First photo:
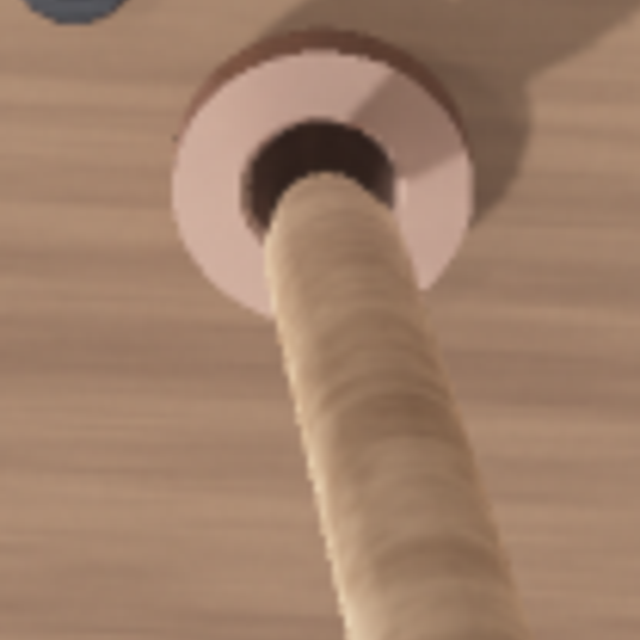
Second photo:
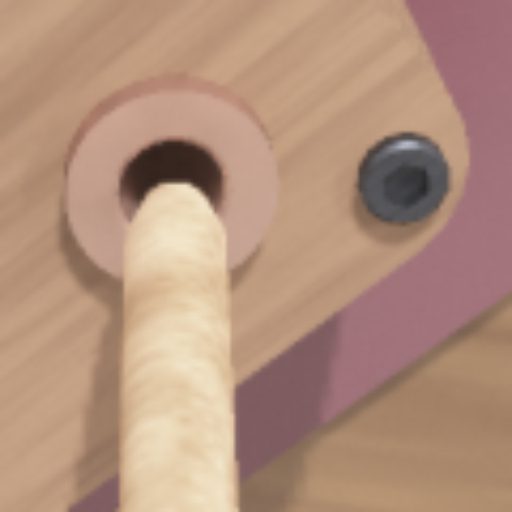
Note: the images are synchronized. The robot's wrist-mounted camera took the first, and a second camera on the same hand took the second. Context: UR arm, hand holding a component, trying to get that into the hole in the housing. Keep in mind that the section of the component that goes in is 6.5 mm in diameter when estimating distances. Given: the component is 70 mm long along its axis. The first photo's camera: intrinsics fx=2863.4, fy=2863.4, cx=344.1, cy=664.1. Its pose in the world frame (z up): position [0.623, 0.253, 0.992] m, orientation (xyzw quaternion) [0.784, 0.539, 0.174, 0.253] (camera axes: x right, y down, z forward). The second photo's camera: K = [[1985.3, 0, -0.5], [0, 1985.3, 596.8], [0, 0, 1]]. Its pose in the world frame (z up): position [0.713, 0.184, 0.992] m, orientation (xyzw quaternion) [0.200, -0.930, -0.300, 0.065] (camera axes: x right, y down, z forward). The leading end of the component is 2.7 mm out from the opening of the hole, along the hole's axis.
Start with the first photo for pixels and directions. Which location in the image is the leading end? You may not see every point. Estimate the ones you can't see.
(323, 218)
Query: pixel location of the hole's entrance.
(322, 193)
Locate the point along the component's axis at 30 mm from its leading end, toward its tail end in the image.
(415, 550)
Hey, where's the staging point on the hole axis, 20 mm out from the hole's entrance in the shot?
(319, 409)
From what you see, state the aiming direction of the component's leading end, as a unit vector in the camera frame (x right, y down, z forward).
[-0.12, -0.55, 0.83]
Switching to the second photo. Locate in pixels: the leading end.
(174, 212)
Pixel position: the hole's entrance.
(171, 193)
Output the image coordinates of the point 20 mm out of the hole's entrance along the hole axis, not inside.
(195, 336)
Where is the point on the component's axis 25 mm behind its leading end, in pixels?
(177, 447)
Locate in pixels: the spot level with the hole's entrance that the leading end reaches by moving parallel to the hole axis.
(171, 195)
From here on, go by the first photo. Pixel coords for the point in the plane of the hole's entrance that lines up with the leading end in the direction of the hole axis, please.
(324, 191)
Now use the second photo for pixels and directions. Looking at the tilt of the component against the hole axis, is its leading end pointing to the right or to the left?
right
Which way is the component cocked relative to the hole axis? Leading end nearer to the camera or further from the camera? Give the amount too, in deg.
nearer, 6 degrees
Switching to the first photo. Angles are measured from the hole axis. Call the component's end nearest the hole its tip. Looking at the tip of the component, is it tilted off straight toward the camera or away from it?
Away
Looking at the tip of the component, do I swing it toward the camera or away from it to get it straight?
Toward
